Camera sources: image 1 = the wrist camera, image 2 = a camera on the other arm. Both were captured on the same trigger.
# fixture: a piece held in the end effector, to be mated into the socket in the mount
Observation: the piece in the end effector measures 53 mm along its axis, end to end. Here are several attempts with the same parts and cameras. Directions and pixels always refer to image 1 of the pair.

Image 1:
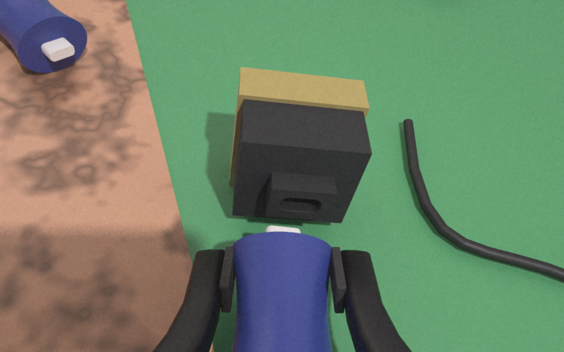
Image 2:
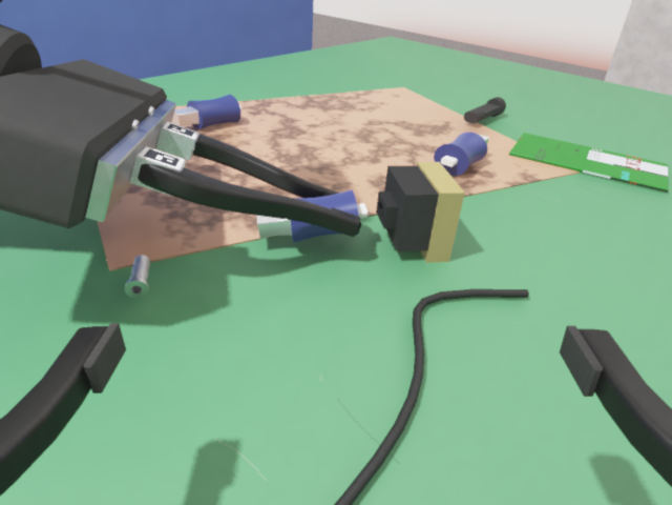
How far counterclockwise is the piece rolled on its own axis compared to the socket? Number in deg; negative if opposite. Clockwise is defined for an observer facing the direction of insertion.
-3
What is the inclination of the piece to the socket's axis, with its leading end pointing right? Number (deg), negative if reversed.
2
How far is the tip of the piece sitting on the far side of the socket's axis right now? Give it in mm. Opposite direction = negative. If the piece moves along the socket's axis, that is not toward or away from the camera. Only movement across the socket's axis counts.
1.6
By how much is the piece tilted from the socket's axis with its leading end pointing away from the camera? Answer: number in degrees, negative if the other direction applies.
-7
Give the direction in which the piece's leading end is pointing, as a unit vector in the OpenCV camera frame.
[0.01, -0.84, 0.55]

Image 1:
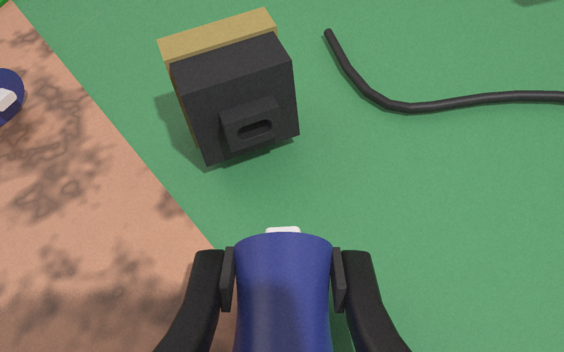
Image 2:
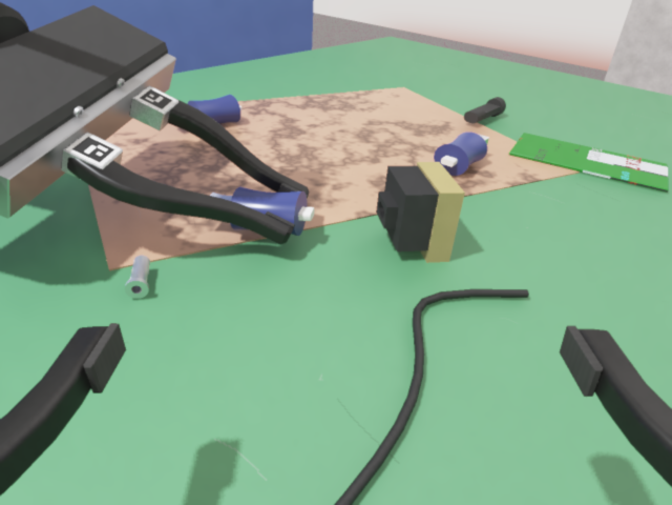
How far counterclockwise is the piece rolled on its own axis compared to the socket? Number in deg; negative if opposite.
2
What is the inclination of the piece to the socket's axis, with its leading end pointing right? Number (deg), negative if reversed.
21
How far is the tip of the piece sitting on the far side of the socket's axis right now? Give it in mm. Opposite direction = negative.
3.0
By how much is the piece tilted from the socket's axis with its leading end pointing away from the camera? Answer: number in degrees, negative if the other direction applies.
-2
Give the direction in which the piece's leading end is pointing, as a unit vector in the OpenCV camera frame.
[0.01, -0.84, 0.55]

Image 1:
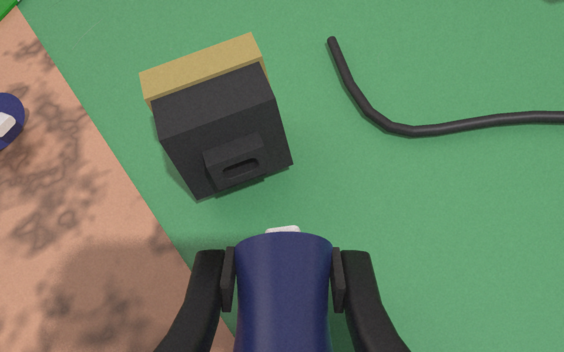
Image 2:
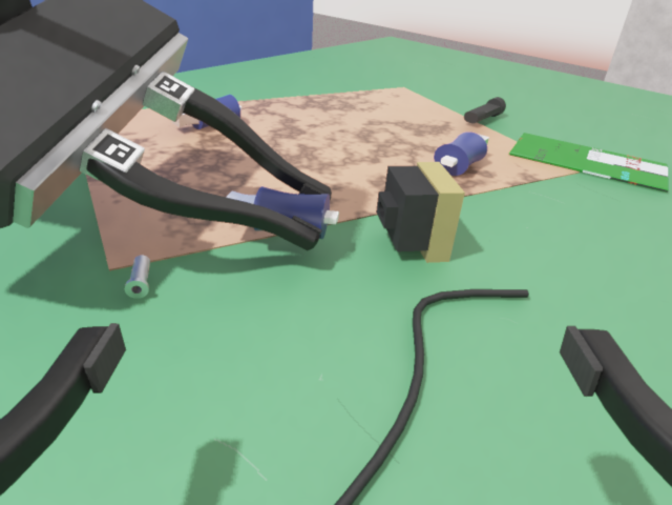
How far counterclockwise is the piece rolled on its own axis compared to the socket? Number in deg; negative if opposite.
7
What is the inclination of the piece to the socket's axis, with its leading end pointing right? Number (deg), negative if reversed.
18
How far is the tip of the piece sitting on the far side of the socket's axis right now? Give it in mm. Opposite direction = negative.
0.9
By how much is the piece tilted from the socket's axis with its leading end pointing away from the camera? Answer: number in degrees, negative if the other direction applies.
-1
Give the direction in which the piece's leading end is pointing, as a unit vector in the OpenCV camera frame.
[0.01, -0.84, 0.55]

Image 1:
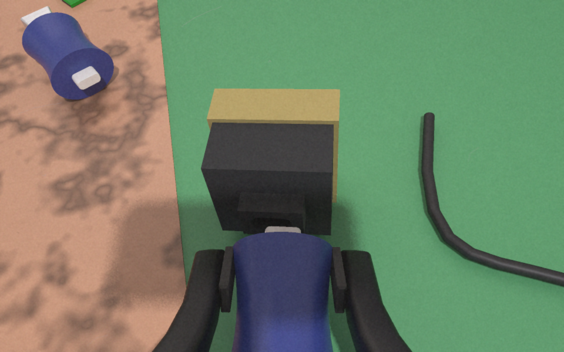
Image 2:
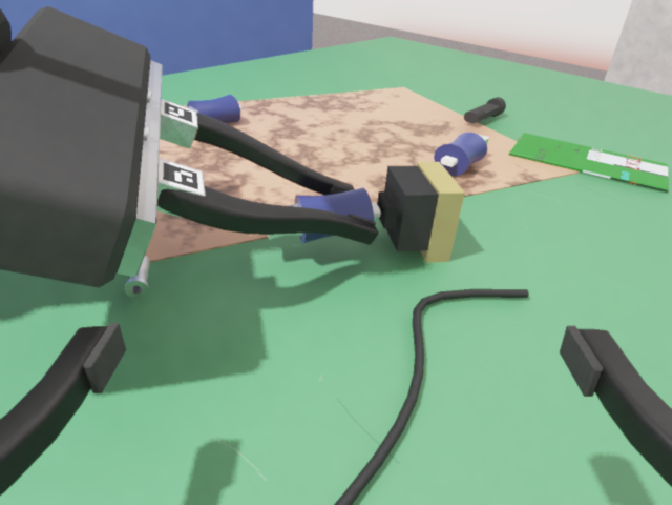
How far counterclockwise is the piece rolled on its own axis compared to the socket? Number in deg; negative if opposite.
-9
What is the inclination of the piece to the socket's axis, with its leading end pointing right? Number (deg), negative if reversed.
-5
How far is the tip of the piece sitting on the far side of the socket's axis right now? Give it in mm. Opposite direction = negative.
-2.6
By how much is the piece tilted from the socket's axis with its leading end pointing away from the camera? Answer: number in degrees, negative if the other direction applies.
-2
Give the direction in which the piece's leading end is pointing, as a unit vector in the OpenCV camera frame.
[0.01, -0.84, 0.55]

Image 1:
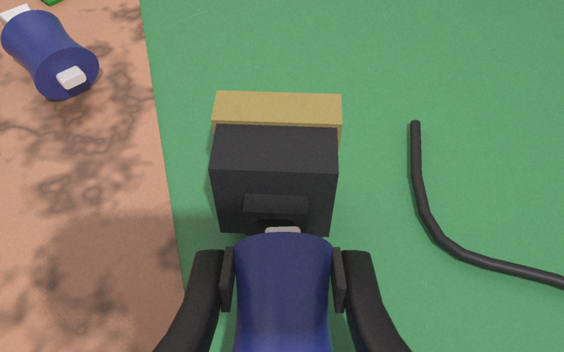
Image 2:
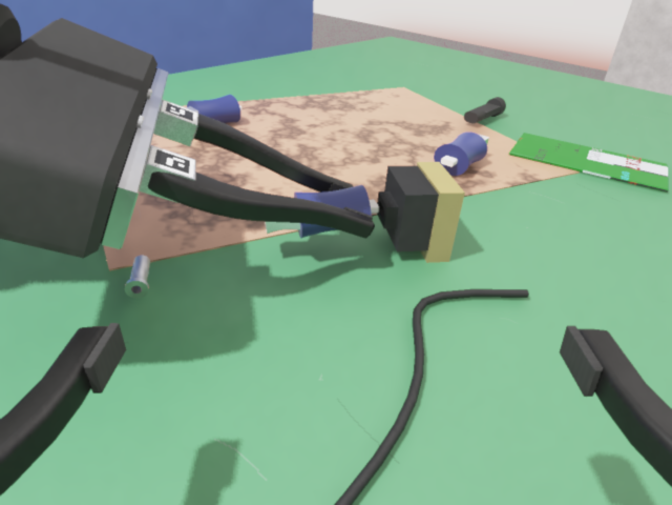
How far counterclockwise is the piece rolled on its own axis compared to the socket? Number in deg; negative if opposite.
4
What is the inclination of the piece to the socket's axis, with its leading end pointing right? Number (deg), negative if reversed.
-3
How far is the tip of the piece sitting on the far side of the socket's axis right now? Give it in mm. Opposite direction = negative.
-3.4
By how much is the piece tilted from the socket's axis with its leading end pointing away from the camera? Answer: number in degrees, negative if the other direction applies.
-4
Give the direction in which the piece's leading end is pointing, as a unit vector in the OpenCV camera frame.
[0.01, -0.84, 0.55]

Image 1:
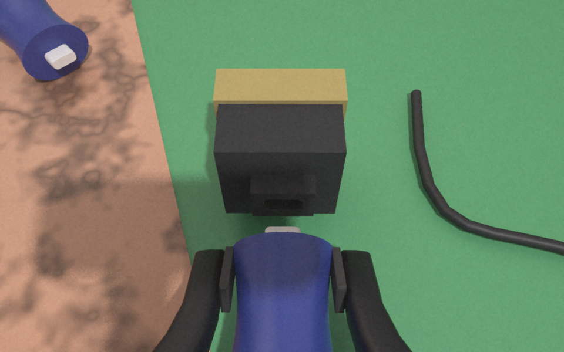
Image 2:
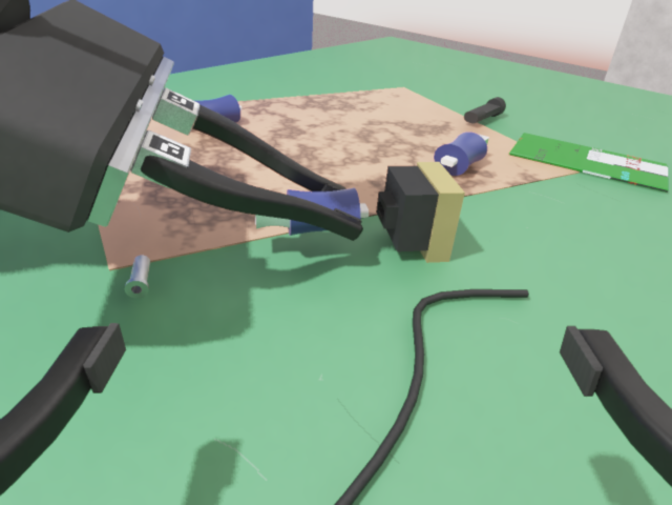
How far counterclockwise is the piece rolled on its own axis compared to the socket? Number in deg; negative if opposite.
0
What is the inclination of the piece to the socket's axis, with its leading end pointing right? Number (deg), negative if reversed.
0
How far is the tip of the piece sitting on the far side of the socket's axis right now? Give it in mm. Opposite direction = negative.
0.0
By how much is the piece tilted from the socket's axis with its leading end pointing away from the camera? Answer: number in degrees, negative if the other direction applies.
0
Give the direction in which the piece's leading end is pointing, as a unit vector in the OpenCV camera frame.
[0.01, -0.84, 0.55]
